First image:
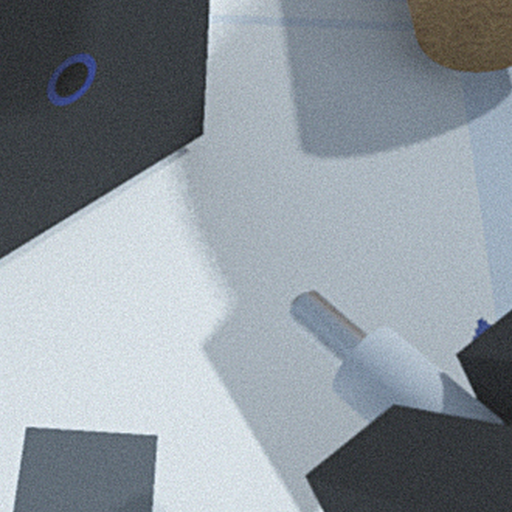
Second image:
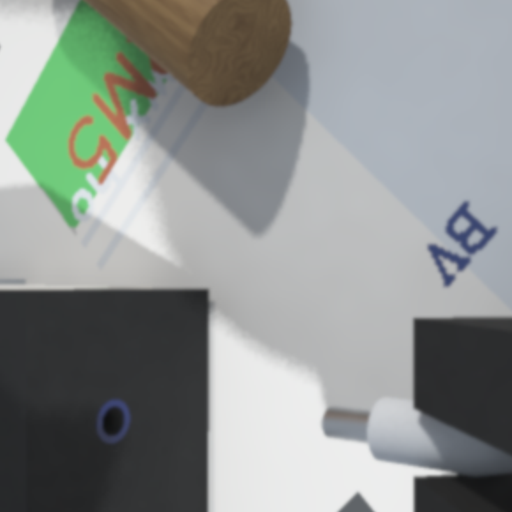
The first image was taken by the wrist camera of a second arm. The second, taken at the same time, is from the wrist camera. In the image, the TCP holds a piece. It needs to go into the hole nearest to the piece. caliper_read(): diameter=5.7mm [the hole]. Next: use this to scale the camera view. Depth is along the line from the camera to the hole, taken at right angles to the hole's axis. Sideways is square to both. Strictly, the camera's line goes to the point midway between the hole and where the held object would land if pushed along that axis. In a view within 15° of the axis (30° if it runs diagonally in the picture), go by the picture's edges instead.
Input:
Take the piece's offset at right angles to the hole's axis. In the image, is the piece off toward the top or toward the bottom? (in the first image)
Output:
Bottom
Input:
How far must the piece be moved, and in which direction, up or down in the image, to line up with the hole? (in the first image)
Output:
1.8 mm up
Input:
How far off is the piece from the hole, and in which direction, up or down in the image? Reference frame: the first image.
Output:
1.8 mm down
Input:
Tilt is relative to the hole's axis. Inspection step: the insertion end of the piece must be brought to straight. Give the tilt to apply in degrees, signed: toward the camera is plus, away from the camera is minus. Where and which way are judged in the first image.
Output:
2°
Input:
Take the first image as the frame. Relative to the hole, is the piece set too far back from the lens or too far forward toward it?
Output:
Too far back from the lens, 8.9 mm.
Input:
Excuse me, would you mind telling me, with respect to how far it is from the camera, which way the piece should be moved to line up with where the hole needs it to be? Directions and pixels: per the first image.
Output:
Nearer the camera
